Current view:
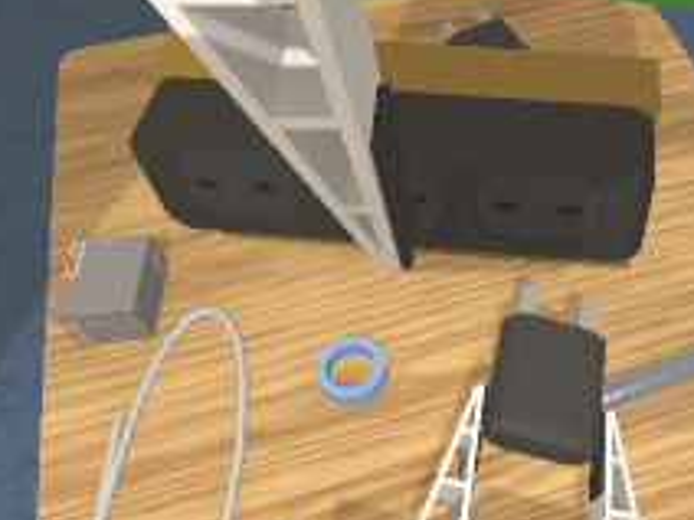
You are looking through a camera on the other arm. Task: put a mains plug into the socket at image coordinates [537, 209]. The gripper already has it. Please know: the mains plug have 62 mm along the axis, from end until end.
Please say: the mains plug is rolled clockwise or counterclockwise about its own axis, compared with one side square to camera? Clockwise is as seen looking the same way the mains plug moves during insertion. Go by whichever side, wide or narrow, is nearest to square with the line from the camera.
clockwise
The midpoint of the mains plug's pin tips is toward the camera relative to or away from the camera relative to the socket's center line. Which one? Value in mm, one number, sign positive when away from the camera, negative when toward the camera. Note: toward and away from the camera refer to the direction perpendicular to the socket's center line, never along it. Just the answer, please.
17.9
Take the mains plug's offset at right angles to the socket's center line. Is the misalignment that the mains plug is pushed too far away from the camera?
Yes
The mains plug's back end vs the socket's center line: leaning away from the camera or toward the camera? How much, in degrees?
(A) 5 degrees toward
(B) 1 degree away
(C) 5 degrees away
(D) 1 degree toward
A
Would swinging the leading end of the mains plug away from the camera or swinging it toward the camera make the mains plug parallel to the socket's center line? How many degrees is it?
5 degrees toward
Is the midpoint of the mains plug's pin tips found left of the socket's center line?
no
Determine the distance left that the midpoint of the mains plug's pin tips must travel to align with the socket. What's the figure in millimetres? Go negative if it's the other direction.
10.8
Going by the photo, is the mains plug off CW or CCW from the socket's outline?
It's off 14° CW.
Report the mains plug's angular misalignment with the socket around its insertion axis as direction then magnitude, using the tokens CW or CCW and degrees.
CW 14
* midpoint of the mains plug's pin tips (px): (559, 295)
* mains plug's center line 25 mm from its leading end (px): (551, 352)
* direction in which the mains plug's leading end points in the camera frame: [0.15, -0.75, 0.64]
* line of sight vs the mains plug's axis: 51 degrees
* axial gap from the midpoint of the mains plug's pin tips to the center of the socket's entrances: 24.2 mm
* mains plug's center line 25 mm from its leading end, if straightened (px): (554, 356)
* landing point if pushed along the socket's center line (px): (563, 243)
